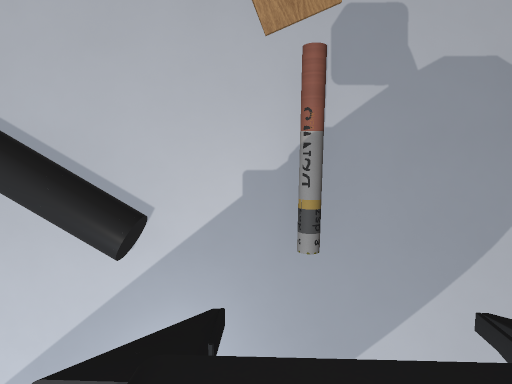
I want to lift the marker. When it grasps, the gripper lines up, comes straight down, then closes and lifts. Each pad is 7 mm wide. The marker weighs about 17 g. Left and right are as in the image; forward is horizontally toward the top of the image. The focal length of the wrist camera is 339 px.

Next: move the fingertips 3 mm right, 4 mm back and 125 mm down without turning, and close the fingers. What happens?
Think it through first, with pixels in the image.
Open fingertips: (254, 240) and (377, 240)
Their height above the table: 4 mm
Way in: clear.
The fingers overlap it by 12 mm from their tips.
Width at the pads: 15 mm
Once gripped, the pads press on it head-on.
Weight: about 17 g
Center of mass: (311, 151), 64 mm horizontally from the middle of where it's gripped
The pads can hold that.
Answer: It's held firmly, and lifts cleanly.

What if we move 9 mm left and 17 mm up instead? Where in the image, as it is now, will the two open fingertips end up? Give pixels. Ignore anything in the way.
(190, 341) and (477, 347)

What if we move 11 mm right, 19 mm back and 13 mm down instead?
(257, 346) and (480, 351)

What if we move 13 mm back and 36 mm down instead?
(236, 305) and (426, 308)

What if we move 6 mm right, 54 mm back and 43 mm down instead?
(249, 375) and (427, 380)

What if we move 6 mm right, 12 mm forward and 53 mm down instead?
(250, 244) and (426, 245)

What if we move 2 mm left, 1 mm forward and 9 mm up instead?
(216, 325) and (486, 331)
